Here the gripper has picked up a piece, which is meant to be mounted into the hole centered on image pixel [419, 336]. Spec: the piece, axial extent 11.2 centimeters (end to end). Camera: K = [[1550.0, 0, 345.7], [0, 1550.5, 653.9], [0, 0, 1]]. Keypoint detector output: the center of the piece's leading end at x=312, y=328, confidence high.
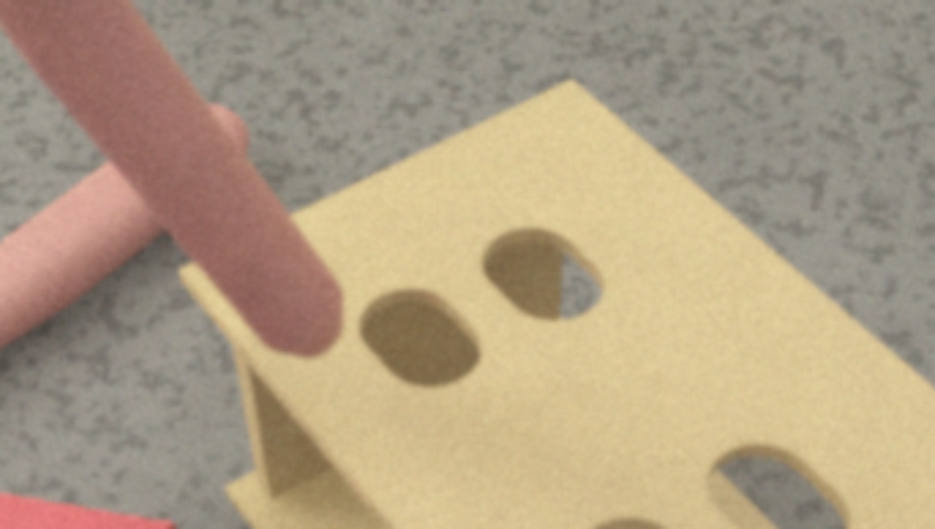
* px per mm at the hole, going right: 10.4
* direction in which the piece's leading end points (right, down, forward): [0.47, 0.45, 0.76]
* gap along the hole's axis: 7.2 mm
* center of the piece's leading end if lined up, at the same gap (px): x=417, y=281
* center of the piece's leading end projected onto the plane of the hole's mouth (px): x=318, y=382
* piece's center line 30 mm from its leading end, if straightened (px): x=277, y=42

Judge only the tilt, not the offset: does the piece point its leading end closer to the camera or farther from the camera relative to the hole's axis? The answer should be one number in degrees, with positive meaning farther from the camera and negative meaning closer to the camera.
0

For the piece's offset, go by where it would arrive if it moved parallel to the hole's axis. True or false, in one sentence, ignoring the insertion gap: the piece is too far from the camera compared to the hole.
False, it is not too far from the camera.

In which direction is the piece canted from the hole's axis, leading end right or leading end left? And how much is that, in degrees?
right, 24 degrees

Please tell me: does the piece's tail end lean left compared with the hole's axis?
yes

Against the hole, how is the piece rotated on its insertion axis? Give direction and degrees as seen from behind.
Clockwise 3°
